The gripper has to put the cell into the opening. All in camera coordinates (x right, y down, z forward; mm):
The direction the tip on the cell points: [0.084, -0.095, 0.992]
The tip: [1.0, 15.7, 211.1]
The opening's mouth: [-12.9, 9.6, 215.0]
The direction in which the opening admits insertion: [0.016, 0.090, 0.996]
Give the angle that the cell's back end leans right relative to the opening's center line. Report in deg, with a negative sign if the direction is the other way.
-3.9
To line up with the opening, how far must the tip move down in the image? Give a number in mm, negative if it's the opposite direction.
-6
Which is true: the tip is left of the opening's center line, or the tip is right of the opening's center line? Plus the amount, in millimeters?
Right, 14 mm
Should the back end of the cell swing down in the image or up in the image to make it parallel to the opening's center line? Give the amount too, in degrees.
Up, 10.6°
